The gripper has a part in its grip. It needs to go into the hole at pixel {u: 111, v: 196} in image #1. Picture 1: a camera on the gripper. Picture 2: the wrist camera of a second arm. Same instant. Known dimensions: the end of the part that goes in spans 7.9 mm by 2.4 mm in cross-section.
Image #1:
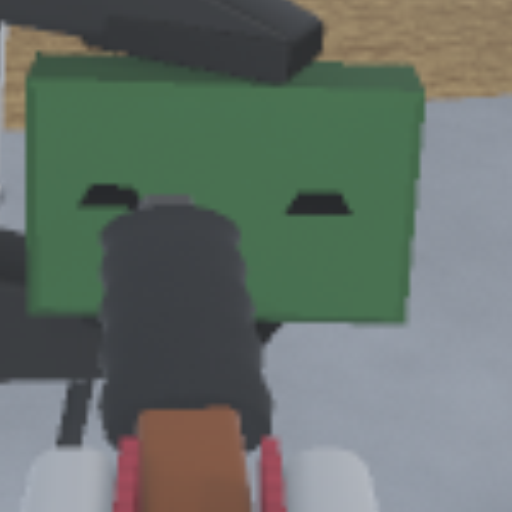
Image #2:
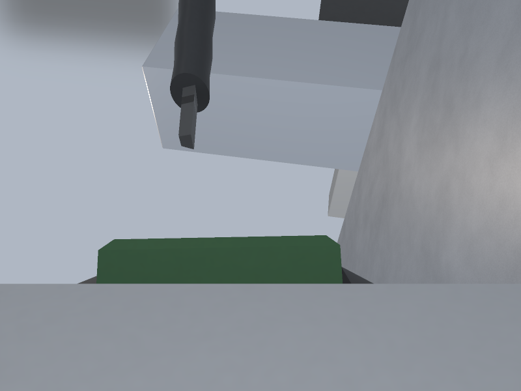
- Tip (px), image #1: (167, 203)
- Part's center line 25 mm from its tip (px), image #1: (175, 294)
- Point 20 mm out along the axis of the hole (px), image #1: (102, 249)
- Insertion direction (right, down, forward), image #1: [0.00, -0.36, 0.93]
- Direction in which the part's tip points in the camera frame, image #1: [-0.06, -0.42, 0.90]
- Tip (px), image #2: (186, 141)
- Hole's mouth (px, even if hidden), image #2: (216, 242)
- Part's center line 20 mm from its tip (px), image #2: (194, 49)
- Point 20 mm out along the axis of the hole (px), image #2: (215, 126)
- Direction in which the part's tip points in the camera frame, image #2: [-0.03, 0.97, -0.25]
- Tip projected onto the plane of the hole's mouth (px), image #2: (184, 246)
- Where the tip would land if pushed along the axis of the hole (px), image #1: (170, 154)
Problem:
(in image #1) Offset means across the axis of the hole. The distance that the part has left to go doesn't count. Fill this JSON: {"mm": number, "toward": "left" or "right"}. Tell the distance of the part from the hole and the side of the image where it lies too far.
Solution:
{"mm": 6.8, "toward": "right"}
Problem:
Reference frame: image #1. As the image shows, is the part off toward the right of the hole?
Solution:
Yes
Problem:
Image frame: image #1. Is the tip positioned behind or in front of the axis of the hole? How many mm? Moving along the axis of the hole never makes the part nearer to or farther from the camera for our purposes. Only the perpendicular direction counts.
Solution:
6.7 mm in front
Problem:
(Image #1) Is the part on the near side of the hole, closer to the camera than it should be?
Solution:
Yes
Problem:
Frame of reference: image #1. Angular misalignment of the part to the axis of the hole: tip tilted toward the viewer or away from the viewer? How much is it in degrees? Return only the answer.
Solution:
3.2 degrees toward
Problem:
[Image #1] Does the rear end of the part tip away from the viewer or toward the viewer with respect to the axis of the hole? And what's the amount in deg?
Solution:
3.2 degrees away
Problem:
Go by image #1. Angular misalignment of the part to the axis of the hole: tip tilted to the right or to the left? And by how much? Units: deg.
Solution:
3.7 degrees left
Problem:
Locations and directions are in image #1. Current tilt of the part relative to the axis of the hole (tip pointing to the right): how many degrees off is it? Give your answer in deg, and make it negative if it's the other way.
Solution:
-3.7
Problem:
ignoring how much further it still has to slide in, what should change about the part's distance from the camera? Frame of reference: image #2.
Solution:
make it closer
